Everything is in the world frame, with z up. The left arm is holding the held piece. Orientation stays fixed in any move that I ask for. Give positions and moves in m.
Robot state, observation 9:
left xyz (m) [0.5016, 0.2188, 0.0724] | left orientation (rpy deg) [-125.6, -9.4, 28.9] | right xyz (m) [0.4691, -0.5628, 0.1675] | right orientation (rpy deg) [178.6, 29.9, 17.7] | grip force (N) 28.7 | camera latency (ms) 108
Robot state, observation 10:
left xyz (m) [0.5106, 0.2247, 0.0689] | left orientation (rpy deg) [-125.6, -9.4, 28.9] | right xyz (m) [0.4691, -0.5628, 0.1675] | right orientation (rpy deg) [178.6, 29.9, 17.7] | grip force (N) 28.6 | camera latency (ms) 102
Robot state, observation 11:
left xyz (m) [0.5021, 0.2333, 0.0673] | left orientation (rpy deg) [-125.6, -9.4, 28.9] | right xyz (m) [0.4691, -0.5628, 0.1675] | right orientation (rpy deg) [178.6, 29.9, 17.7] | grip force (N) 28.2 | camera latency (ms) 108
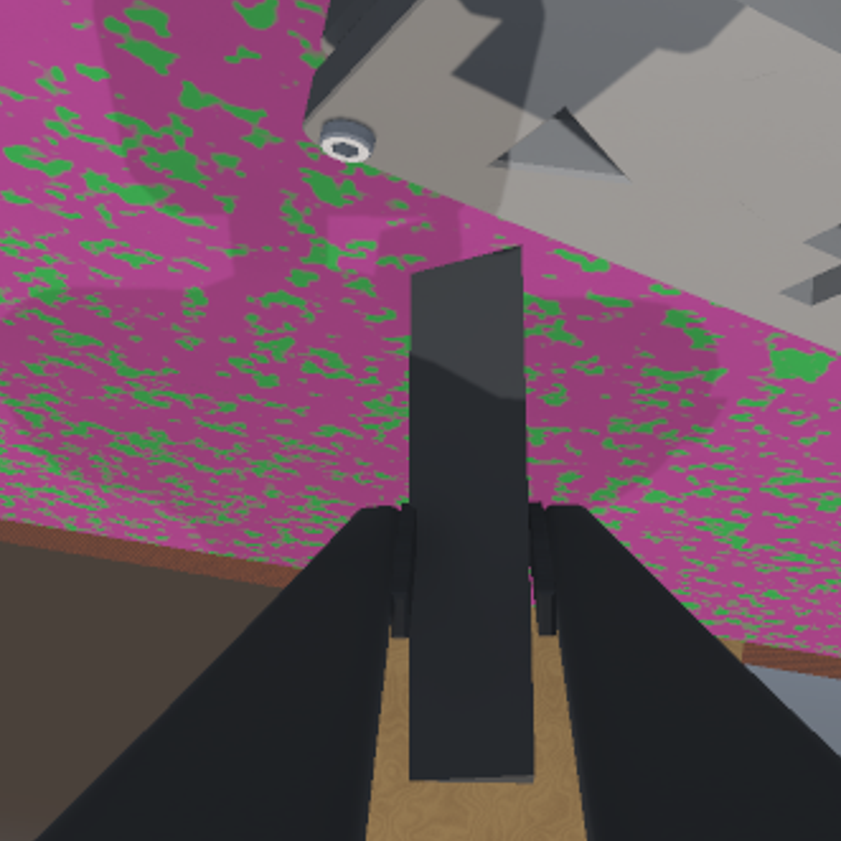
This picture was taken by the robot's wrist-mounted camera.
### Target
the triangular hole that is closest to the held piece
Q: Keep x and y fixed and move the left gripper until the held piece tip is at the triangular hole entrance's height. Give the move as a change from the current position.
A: [0.0000, 0.0000, -0.0188]

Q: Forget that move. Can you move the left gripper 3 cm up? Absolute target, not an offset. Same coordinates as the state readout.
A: [0.5021, 0.2333, 0.0973]
